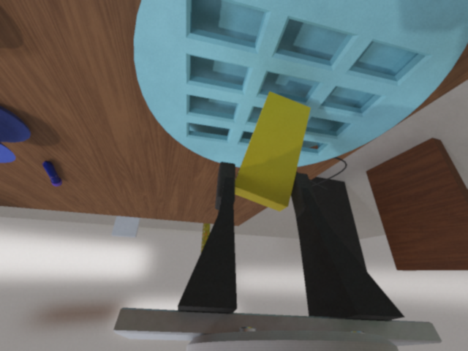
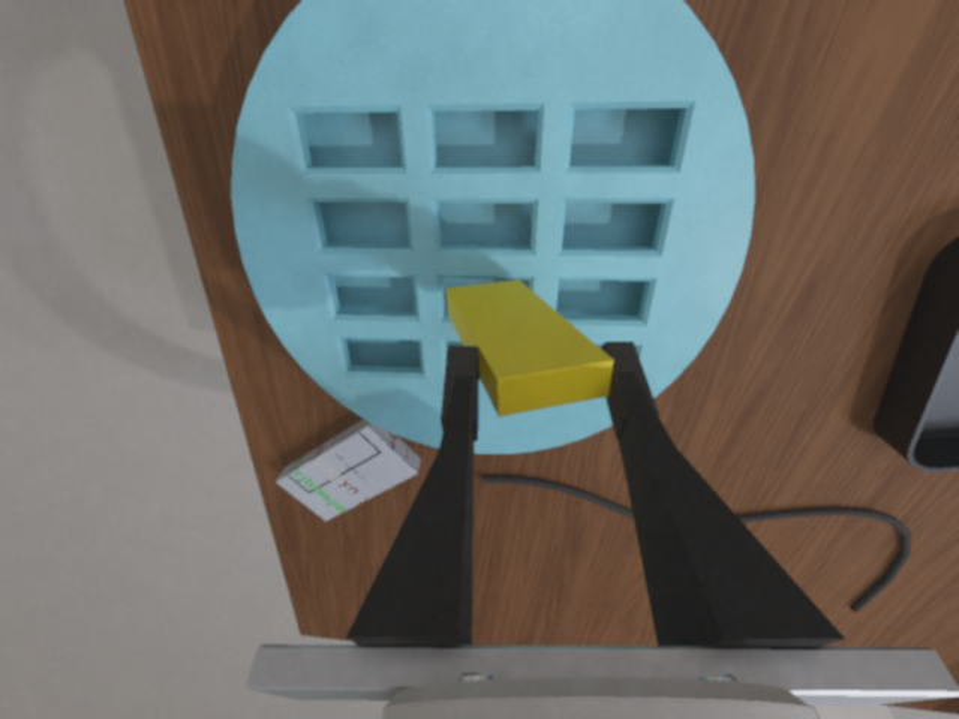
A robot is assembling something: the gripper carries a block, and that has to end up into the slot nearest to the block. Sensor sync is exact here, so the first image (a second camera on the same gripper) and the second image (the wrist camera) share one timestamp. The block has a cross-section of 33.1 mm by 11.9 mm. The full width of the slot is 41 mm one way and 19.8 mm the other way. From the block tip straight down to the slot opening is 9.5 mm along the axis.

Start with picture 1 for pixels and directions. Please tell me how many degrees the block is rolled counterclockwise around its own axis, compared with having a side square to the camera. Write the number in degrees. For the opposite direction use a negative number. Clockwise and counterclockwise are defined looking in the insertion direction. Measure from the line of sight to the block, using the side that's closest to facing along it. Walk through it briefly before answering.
Across its tip, its midline runs from (267, 97) to (306, 112)
Square to the camera, that would run from (266, 99) to (307, 109)
So it's rolled about 10° clockwise
Final answer: -10

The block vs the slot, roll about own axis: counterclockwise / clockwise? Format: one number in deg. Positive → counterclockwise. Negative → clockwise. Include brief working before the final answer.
Across its tip, its midline runs from (267, 97) to (306, 112)
Matched to the slot, that would run from (267, 96) to (305, 113)
So it's rolled about 2° counterclockwise
Final answer: +2

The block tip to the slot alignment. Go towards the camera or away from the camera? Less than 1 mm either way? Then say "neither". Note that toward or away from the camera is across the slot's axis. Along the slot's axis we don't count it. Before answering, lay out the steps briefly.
Picture 1: tip at (287, 104), slot at (288, 90)
Picture 2: tip at (483, 296), slot at (484, 300)
Let g be the gap along the axis, d the offset away from picture 1's camera, and s the offset to the right in picture 1
s ≈ -2.8 mm
In picture 1 it looks 9.9 mm out along the axis: 0.67 g + 0.74 d + 0.01 s = 9.9
In picture 2 it looks -1.4 mm out along the axis: 0.37 g - 0.71 d + 0.6 s = -1.4
Solving: g = 9.7 mm, d = 4.7 mm
Final answer: Towards

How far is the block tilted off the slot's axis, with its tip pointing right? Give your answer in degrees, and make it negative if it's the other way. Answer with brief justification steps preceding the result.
Tip at (287, 104)
50 mm back along its center line: (271, 156)
If it were straight, that would be at (294, 160)
The difference has a component of 22.4 px left
At about 1.56 px/mm, that's 22.4 / 1.56 = 14.4 mm
Its rear end leans asin(14.4 / 50) = 17° that way, so its tip points right
Final answer: +17

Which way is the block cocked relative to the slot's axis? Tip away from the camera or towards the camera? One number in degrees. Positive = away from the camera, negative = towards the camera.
+7
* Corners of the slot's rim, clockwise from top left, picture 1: (268, 73), (320, 84), (306, 104), (259, 95)
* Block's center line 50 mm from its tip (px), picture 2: (519, 341)
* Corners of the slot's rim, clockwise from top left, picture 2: (440, 279), (529, 280), (527, 320), (443, 318)
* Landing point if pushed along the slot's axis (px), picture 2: (484, 289)
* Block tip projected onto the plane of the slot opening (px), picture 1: (285, 95)
